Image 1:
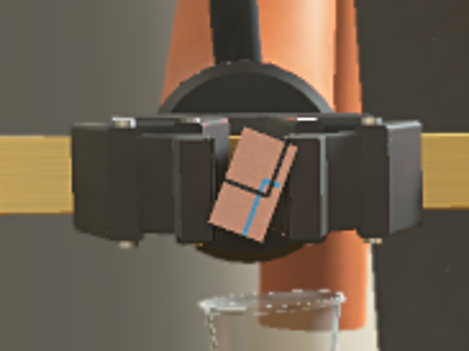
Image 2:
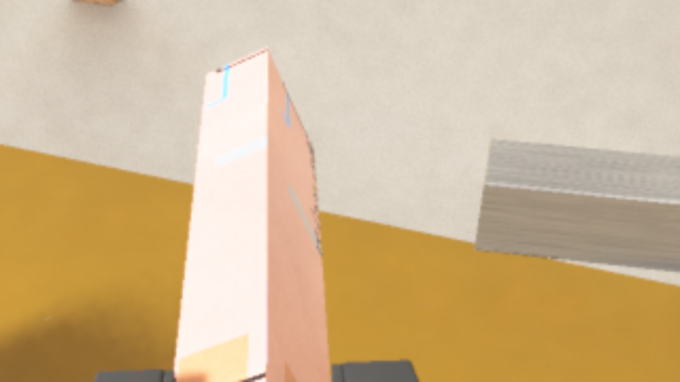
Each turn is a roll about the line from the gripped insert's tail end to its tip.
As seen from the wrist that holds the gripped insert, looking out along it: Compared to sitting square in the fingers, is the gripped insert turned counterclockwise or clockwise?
counterclockwise
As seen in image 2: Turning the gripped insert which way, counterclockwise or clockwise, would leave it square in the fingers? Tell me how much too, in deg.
clockwise, 21.7 degrees
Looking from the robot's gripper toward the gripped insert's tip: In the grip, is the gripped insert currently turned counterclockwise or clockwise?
counterclockwise
